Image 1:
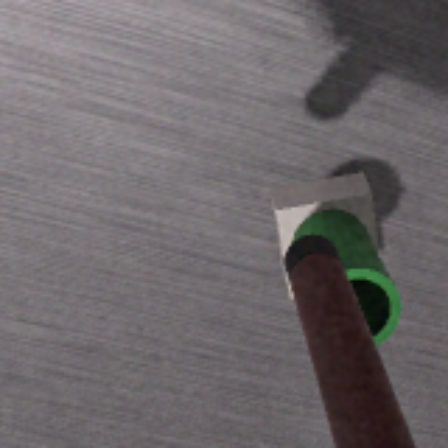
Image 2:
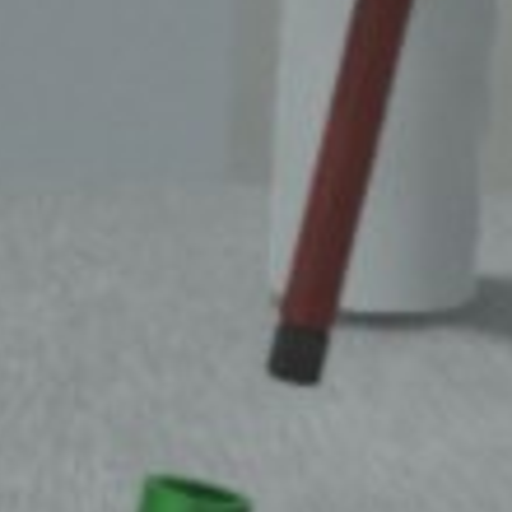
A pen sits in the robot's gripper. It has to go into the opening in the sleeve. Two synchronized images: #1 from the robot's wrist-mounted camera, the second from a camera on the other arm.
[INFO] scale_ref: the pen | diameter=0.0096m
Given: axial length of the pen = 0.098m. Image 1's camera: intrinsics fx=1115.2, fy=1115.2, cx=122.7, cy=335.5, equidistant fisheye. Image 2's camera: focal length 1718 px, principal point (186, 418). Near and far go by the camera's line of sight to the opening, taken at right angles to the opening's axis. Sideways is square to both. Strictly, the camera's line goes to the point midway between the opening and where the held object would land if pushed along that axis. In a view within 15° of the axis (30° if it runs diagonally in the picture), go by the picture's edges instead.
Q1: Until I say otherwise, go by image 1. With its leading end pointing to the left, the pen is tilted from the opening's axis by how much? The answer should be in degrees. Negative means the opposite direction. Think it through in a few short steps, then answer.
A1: Leading end at (310, 258)
50 mm back along its center line: (357, 395)
If it were straight, that would be at (357, 395)
The difference has a component of 0.0 px to the right
At about 7.35 px/mm, that's 0.0 / 7.35 = 0.0 mm
Its rear end leans asin(0.0 / 50) = 0° that way
Answer: 0
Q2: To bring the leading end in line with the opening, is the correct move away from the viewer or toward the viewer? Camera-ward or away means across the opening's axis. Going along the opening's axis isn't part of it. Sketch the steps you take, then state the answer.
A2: Image 1: leading end at (310, 258), opening at (356, 311)
Image 2: leading end at (291, 381), opening at (198, 490)
Let g be the gap along the axis, d the offset away from image 1's camera, and s the offset to the right in image 1
s ≈ -4.5 mm
In image 1 it looks -11.6 mm out along the axis: 0.45 g + 0.89 d + 0.02 s = -11.6
In image 2 it looks 21.8 mm out along the axis: 0.98 g - 0.14 d - 0.12 s = 21.8
Solving: g = 18.5 mm, d = -22.3 mm
Answer: away
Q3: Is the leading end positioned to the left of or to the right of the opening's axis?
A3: left
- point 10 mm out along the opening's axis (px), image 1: (365, 332)
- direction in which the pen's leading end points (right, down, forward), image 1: [0.02, -0.44, 0.90]
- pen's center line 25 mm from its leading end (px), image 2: (326, 238)
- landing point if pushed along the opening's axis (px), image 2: (266, 485)
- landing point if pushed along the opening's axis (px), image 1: (298, 221)
